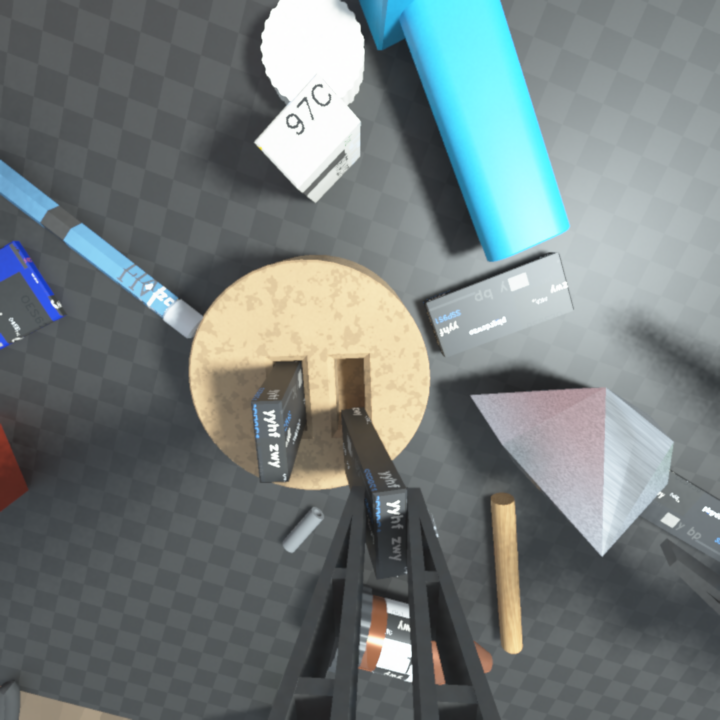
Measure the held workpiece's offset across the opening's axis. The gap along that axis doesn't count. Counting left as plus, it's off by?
-1.8 mm
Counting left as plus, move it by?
1.8 mm
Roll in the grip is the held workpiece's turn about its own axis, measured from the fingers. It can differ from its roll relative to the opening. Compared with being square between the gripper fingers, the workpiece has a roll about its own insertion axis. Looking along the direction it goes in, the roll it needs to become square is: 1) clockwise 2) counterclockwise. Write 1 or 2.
1
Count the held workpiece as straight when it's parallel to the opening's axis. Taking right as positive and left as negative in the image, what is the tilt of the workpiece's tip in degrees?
-10.1°
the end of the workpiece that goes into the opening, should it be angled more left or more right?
right
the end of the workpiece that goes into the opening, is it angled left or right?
left
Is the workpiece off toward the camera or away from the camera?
away from the camera
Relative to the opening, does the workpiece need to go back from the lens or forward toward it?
Forward toward the lens, 14.7 mm.
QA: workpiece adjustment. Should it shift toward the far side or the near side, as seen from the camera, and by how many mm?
Near side, 14.7 mm
